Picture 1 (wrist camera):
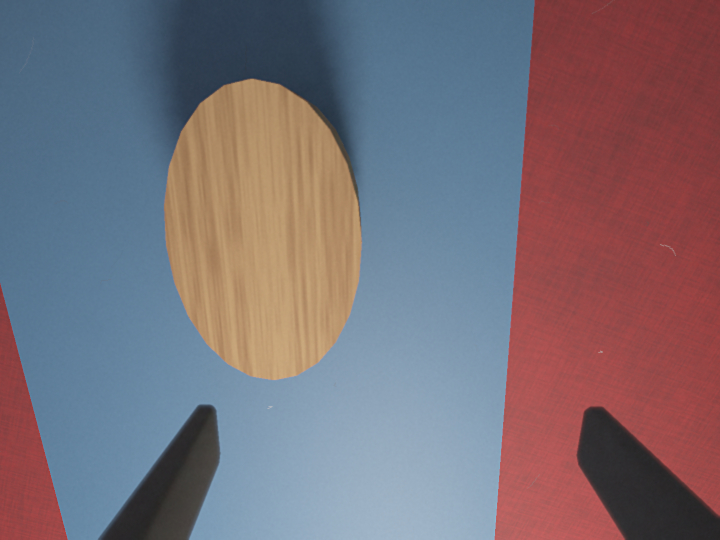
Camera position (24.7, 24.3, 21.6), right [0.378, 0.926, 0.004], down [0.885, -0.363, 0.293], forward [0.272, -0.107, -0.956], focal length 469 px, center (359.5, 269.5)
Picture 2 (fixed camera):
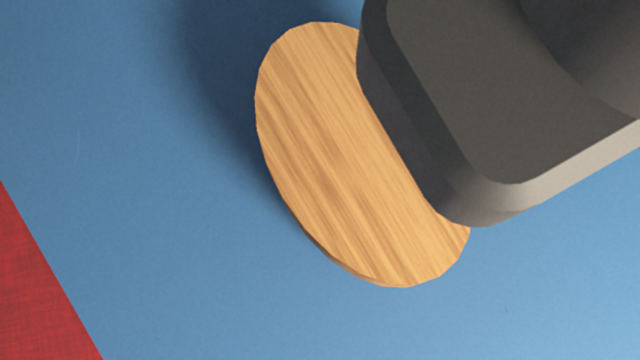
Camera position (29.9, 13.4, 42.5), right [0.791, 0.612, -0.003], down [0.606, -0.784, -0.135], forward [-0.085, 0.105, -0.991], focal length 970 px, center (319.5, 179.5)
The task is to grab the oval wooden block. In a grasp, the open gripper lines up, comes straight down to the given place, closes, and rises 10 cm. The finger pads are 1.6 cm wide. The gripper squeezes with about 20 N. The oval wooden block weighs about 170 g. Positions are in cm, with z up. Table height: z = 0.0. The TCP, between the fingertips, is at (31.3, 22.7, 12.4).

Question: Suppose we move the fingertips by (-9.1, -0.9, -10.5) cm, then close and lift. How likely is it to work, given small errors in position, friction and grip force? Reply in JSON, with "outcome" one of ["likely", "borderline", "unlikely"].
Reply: {"outcome": "unlikely"}

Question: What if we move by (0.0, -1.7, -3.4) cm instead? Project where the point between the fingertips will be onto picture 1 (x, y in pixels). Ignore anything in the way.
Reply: (336, 381)

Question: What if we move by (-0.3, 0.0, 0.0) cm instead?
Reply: (394, 421)
